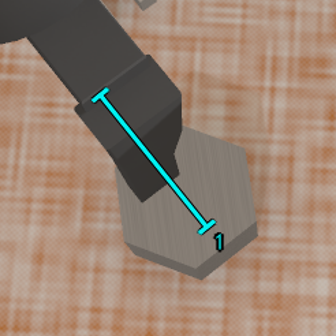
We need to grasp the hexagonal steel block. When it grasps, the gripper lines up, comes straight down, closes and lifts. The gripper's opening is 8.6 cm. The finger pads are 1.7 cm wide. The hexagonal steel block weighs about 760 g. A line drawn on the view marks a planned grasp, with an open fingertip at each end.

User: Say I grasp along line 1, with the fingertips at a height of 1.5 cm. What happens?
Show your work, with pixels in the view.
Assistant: Open fingertips: (100, 95) and (206, 227)
Way in: a finger hits the hexagonal steel block at (190, 230).
Answer: A finger hits the hexagonal steel block on the way in.
